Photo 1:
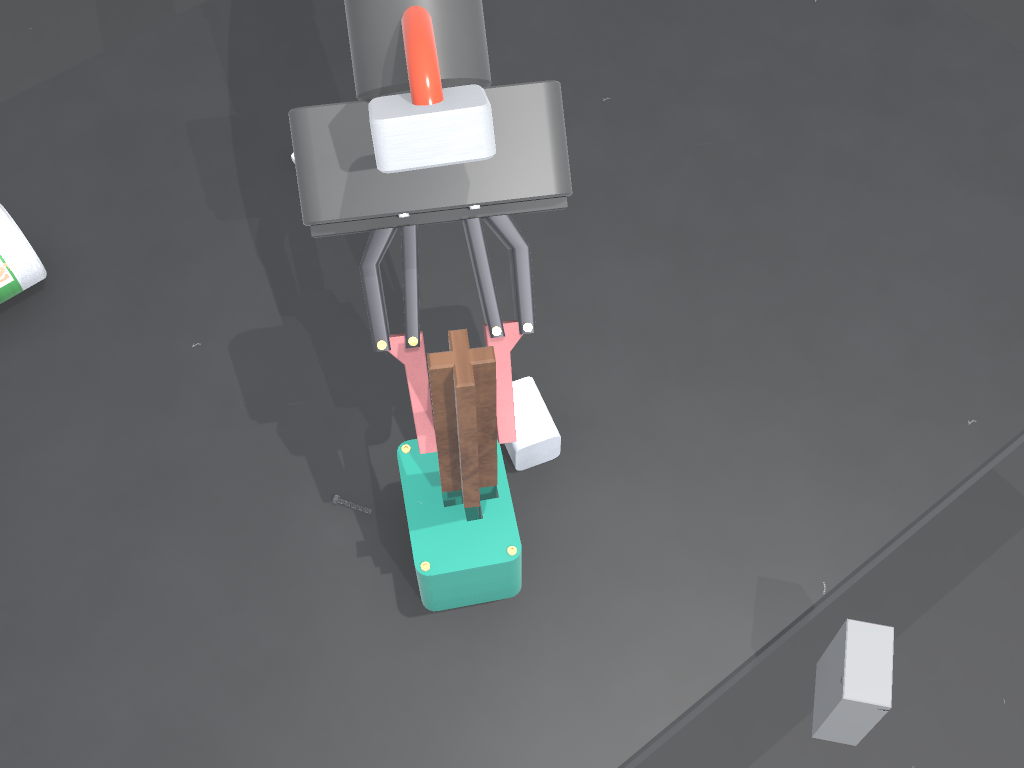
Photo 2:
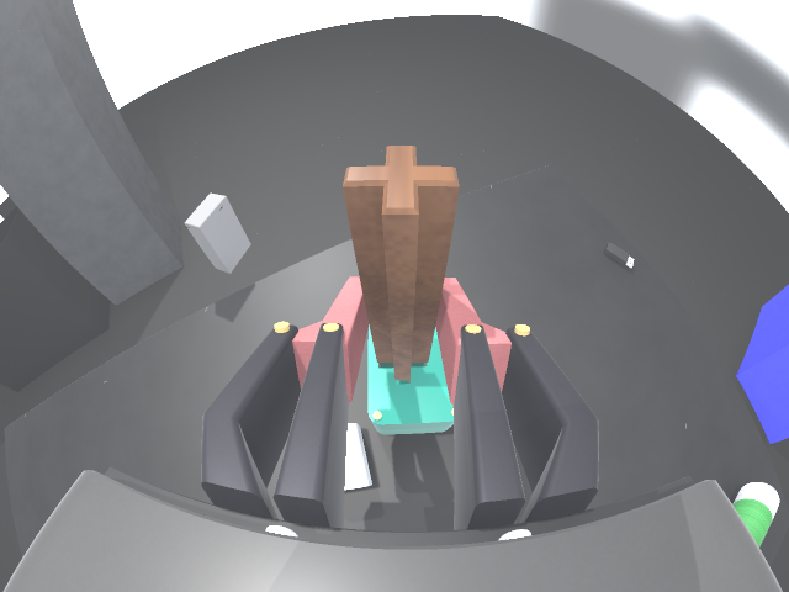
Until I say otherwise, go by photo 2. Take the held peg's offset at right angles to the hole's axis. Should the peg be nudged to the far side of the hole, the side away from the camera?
Yes
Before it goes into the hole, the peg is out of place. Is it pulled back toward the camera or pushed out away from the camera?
Pulled back
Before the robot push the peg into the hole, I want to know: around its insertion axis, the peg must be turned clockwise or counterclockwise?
Counterclockwise
